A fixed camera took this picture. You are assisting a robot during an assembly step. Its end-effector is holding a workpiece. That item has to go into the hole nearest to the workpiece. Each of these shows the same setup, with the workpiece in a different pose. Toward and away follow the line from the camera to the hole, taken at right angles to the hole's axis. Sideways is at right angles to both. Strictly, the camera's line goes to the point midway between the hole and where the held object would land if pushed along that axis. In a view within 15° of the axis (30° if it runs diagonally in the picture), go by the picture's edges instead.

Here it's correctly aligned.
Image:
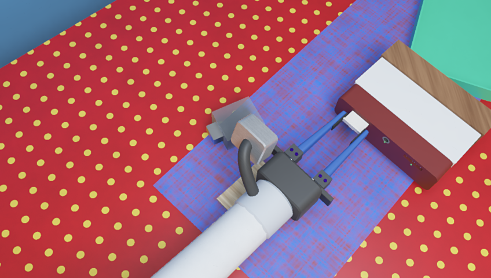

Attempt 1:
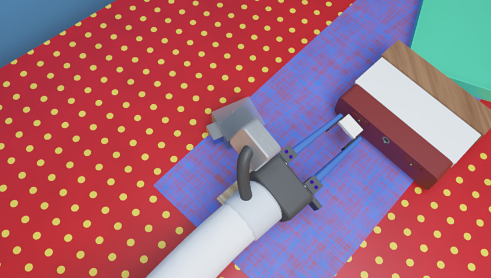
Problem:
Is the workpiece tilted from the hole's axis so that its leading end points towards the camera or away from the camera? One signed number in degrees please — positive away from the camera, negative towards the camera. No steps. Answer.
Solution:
-1
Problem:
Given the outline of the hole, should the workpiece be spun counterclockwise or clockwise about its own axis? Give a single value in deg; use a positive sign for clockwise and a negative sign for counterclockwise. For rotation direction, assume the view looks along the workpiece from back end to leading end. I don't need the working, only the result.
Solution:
-10
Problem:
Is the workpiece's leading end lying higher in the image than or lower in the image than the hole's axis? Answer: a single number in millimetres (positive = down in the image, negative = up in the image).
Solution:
-0.5
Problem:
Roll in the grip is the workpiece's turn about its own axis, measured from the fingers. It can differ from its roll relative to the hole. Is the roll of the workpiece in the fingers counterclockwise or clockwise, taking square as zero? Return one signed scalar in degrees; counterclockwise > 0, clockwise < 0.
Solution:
4
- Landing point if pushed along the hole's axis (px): (360, 117)

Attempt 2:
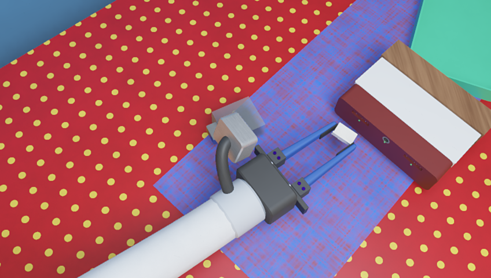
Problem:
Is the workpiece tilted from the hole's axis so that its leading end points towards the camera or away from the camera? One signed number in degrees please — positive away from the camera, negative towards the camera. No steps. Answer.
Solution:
3
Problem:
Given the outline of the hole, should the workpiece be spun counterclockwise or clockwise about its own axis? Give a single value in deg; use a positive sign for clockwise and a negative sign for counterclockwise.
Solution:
-8
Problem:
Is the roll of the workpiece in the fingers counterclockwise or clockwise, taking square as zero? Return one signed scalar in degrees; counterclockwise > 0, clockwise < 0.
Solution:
-8
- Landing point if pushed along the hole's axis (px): (359, 118)

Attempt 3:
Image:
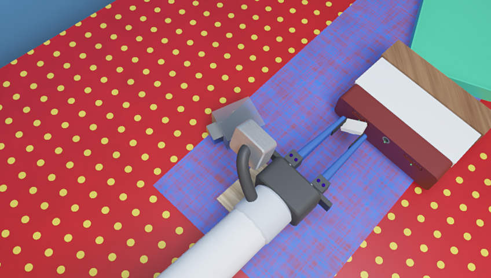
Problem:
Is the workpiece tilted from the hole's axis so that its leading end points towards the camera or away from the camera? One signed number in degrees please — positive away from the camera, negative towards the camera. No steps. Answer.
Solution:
9
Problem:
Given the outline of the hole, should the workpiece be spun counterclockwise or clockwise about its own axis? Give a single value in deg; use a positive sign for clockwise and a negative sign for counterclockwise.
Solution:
26
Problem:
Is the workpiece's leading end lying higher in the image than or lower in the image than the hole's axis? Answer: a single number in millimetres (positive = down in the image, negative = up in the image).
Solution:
0.5
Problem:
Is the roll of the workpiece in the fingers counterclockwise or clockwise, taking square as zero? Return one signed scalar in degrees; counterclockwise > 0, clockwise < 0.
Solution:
27
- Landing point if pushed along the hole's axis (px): (359, 119)

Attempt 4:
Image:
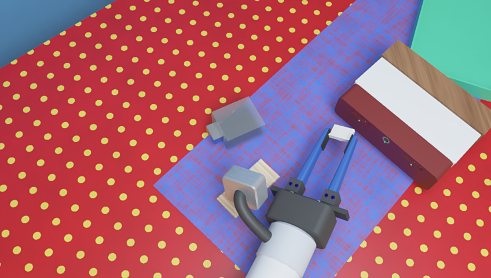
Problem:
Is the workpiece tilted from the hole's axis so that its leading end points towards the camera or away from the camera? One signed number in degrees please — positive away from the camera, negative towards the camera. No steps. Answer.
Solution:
3
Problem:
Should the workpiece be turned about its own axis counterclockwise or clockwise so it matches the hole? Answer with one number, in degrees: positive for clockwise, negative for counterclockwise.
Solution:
19
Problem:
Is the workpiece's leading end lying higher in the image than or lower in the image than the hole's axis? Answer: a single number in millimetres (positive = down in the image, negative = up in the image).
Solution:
-4.6
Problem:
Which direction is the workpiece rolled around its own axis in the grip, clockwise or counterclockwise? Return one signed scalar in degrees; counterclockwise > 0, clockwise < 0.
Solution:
-2
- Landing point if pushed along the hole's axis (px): (356, 116)
